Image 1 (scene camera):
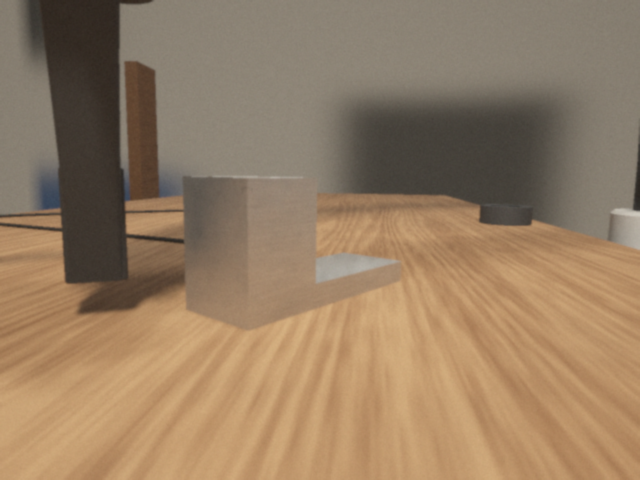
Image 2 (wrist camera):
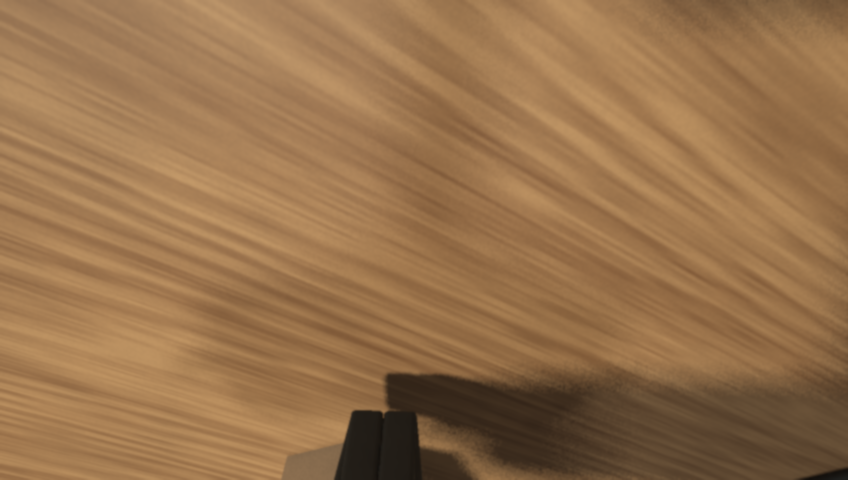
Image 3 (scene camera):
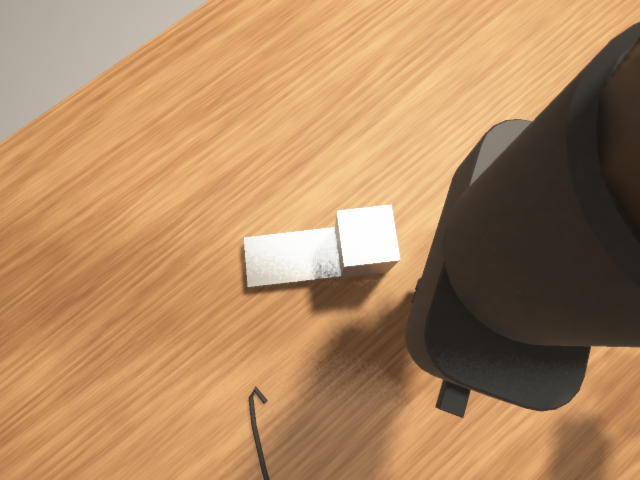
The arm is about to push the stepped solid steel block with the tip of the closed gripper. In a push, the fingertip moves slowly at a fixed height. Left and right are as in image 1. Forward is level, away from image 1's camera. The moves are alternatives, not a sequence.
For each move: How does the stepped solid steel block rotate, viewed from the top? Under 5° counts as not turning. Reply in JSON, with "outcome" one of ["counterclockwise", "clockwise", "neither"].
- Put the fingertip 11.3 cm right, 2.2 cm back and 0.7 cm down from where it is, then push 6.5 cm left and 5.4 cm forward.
{"outcome": "counterclockwise"}
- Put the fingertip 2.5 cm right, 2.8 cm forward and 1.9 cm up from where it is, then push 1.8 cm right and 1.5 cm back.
{"outcome": "counterclockwise"}
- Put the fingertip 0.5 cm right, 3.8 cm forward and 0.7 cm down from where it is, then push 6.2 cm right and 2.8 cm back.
{"outcome": "counterclockwise"}
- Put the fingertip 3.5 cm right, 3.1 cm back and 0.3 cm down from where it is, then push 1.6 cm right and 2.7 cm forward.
{"outcome": "neither"}
